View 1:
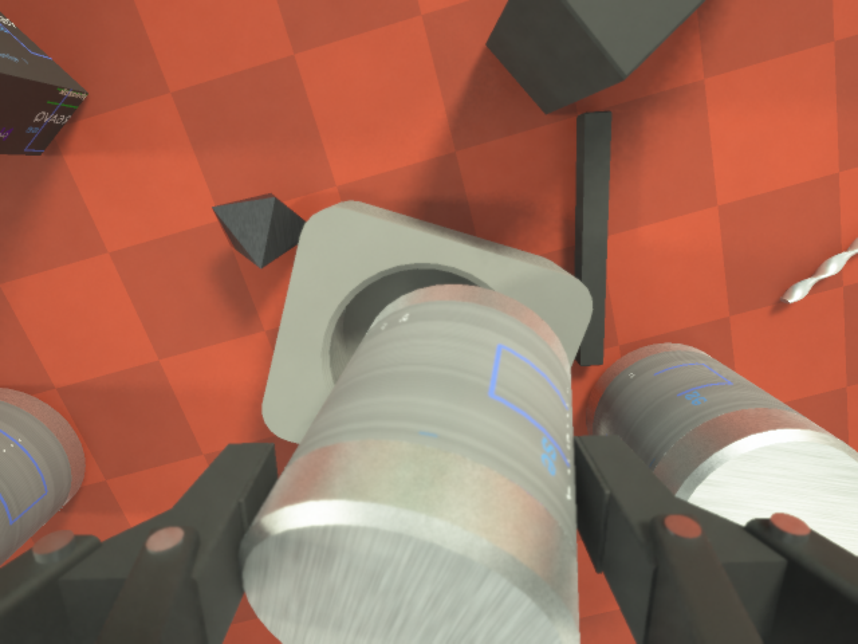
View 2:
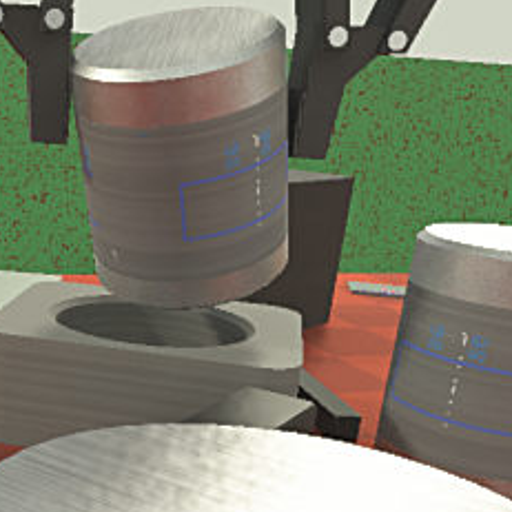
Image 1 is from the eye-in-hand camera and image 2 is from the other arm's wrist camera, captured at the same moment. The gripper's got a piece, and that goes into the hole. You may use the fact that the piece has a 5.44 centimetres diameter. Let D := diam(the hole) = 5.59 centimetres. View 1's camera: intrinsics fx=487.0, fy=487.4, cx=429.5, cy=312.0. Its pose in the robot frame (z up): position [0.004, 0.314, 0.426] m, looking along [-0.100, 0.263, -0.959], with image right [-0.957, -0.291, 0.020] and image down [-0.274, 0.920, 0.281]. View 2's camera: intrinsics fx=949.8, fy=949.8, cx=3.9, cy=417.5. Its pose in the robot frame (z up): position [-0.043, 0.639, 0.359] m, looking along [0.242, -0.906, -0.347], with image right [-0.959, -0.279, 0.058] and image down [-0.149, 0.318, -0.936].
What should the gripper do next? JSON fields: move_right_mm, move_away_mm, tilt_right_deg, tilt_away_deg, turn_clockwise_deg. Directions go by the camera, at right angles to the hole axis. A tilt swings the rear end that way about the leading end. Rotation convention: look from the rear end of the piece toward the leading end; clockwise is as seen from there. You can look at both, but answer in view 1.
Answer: {"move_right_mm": -10.9, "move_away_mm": 2.4, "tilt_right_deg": 15, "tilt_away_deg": -14, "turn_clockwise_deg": 0}

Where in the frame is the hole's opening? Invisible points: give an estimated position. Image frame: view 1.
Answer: (423, 363)

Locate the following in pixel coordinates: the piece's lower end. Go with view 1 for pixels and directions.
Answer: (463, 372)

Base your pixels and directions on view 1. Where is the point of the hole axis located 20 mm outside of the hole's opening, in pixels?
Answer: (423, 392)

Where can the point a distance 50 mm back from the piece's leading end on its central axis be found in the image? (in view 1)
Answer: (418, 544)

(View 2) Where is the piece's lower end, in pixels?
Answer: (190, 265)

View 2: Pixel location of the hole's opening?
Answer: (150, 318)

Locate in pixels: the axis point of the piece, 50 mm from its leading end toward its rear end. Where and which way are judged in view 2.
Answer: (177, 94)

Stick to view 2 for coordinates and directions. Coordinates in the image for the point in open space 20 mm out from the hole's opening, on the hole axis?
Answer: (158, 250)

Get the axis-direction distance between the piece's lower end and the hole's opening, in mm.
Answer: 15.5 mm

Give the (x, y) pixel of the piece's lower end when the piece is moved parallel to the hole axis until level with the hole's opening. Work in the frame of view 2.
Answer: (184, 317)

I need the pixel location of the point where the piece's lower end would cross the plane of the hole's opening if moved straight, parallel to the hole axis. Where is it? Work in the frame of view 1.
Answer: (459, 351)
